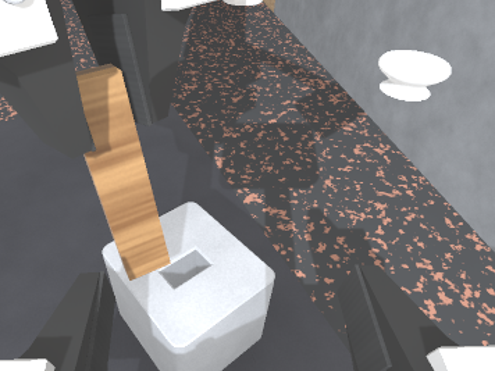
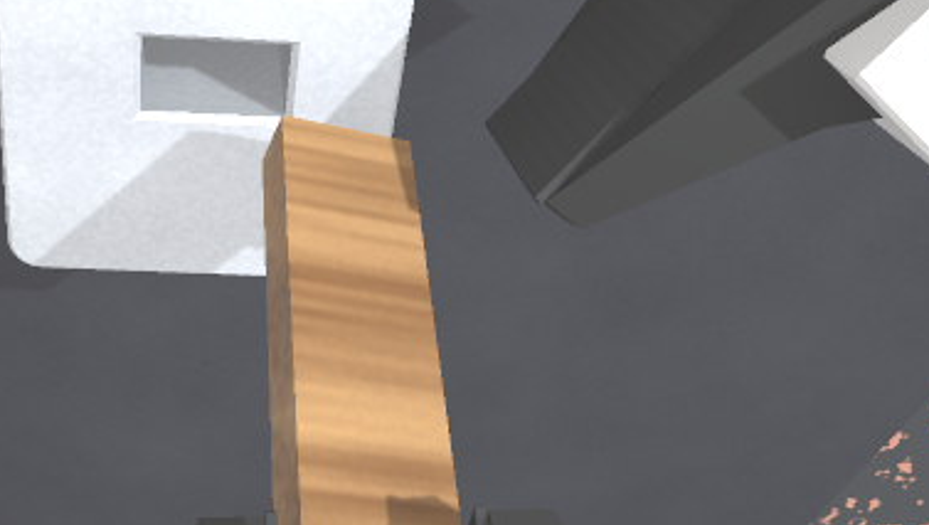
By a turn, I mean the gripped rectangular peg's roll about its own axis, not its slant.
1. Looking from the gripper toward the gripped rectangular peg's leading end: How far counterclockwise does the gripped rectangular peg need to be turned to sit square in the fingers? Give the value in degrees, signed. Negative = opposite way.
+17
